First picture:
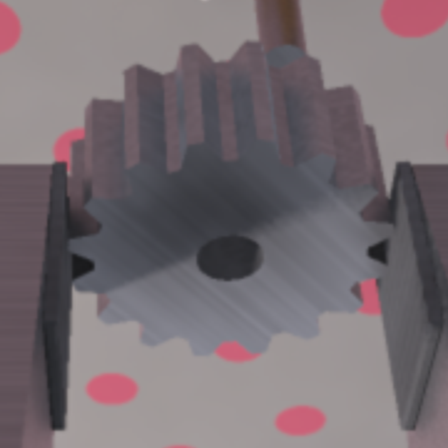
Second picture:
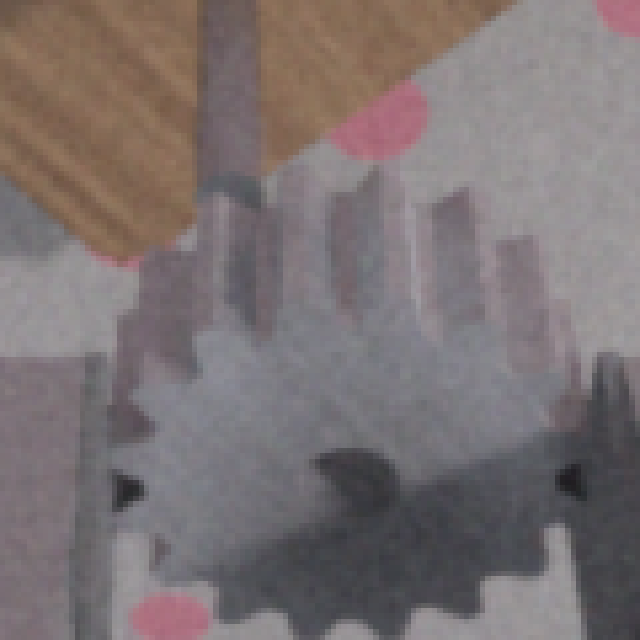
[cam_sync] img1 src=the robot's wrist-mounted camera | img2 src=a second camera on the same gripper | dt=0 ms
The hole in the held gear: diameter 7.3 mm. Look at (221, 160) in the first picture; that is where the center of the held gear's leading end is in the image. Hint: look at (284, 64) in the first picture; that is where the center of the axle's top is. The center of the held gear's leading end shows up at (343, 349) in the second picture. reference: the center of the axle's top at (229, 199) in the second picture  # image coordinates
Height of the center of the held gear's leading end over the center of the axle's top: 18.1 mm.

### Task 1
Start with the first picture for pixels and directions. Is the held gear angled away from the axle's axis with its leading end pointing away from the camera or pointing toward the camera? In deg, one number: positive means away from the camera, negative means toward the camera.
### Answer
-2
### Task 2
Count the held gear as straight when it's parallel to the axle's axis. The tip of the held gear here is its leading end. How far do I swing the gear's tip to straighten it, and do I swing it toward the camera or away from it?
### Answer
2°, away from the camera
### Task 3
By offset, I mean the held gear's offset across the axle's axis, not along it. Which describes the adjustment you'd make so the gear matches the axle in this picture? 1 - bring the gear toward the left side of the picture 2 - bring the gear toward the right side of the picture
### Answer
2
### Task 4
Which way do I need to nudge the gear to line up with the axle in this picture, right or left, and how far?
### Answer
Right, 9 mm
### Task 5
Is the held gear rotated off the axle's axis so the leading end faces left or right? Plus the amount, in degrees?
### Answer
1° left
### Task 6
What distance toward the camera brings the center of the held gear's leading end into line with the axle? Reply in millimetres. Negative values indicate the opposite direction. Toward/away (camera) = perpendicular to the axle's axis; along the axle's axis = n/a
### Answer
-2
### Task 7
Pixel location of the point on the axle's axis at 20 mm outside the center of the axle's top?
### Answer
(298, 173)
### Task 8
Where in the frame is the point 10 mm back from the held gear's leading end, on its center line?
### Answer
(227, 224)
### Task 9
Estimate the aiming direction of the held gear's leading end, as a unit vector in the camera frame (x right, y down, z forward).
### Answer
[-0.02, -0.76, 0.64]
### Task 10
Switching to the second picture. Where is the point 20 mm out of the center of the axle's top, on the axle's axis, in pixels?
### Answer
(231, 362)
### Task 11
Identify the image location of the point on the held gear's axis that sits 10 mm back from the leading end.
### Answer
(346, 437)
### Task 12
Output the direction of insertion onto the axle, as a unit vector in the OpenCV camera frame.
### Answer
[0.00, -0.74, 0.67]
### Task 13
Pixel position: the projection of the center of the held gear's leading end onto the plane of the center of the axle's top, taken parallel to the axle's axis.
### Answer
(333, 202)
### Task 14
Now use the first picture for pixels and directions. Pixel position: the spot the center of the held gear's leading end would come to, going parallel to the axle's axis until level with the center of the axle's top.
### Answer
(215, 62)
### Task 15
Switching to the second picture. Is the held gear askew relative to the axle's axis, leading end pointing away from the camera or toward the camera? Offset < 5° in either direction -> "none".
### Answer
none
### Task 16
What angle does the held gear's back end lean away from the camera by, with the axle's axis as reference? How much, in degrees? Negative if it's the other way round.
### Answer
-2
